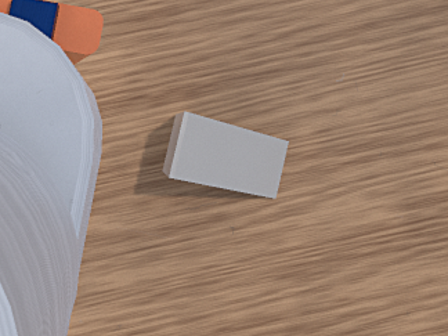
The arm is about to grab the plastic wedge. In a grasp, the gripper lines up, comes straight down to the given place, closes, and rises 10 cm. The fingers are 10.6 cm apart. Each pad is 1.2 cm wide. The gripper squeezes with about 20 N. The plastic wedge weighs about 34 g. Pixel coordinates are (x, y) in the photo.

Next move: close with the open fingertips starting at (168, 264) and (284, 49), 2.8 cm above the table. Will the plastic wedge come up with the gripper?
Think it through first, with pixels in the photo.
Way in: clear.
The fingers overlap it by 0.7 cm from their tips.
They meet a corner or a slope.
That's too steep for friction to hold.
Answer: No
